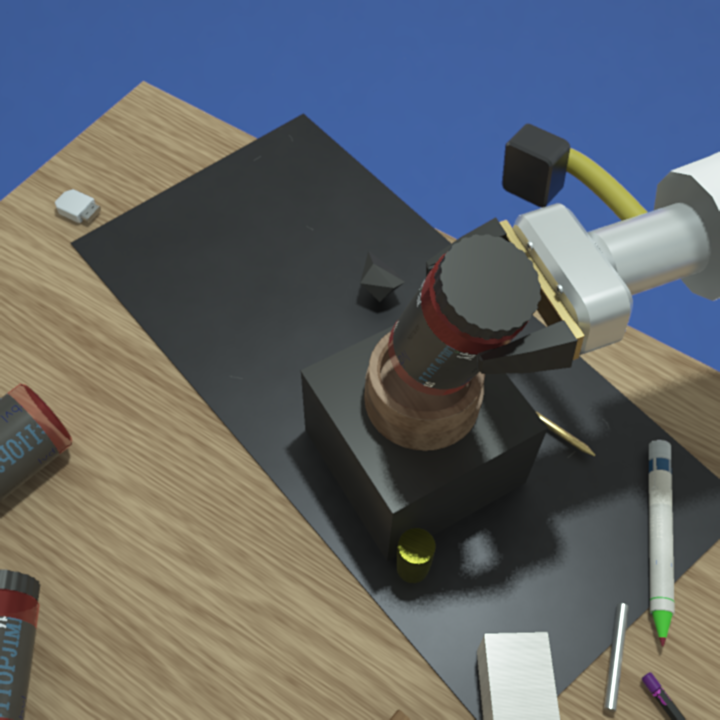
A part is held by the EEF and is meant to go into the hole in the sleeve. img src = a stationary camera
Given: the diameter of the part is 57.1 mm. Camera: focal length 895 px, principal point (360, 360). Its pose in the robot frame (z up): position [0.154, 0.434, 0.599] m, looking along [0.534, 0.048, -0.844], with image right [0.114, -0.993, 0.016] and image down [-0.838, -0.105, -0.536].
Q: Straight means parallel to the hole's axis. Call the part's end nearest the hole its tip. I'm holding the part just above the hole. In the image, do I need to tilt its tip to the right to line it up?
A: Yes
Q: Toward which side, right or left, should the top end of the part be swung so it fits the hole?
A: left
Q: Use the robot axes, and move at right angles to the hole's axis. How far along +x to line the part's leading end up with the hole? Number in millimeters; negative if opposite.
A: -0.8
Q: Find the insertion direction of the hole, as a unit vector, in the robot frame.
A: [0.00, 0.00, -1.00]
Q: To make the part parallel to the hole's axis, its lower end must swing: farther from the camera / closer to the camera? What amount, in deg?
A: 9 degrees closer
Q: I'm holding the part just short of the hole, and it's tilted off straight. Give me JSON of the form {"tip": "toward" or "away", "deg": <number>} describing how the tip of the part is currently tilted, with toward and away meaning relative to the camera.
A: {"tip": "away", "deg": 9}
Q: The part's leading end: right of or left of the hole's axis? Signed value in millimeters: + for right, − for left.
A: 2.0
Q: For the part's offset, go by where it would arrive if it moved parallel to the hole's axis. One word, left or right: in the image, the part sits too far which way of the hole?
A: right
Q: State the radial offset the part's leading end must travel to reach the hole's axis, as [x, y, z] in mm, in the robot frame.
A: [-0.8, 2.1, 0.0]
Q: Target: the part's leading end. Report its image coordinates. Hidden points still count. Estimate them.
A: (432, 352)
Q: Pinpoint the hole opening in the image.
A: (426, 369)
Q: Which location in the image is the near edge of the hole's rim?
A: (420, 409)
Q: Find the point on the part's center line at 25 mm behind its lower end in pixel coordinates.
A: (445, 336)
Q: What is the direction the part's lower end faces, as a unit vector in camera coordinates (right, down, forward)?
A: [-0.22, 0.35, 0.91]
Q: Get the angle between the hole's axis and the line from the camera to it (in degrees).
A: 32
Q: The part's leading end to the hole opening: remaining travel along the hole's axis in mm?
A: 19.2 mm
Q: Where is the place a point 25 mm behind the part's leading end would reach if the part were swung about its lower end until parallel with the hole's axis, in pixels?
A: (436, 328)
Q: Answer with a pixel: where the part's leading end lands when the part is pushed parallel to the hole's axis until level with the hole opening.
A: (430, 368)
